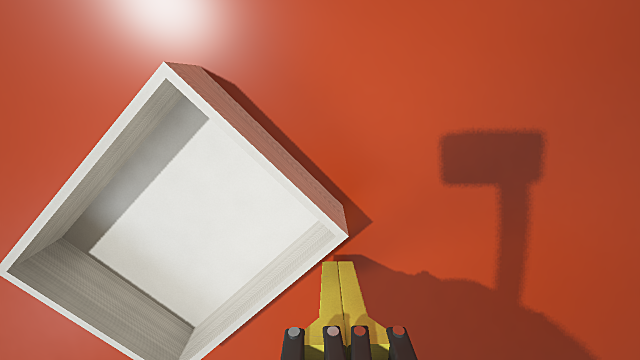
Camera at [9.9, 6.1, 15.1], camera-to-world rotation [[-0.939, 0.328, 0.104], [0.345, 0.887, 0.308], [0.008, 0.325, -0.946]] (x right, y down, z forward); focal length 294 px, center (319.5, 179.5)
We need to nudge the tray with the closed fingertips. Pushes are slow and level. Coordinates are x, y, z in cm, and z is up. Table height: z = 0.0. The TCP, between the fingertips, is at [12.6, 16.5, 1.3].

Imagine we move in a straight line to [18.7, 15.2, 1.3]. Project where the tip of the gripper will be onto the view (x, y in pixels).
[228, 293]

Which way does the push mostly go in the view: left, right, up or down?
left

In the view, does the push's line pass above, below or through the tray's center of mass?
Below it

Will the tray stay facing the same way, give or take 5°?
No
